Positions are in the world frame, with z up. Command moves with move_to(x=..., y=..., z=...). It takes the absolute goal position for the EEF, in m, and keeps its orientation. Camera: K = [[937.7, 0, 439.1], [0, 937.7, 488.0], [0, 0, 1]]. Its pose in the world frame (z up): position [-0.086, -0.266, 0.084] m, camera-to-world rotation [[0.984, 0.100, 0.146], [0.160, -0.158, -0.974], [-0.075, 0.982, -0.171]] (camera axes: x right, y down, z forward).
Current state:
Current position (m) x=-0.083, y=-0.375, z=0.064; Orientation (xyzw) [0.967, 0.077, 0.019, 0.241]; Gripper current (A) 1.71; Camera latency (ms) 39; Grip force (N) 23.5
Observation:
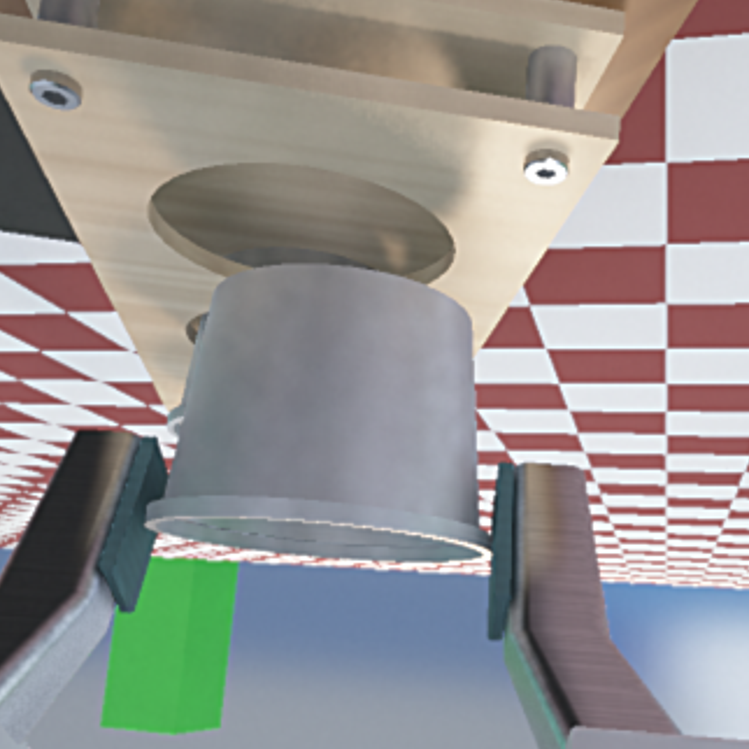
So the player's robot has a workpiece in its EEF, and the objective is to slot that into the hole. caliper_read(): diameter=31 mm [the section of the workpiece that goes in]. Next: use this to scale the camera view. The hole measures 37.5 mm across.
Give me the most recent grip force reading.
23.5 N
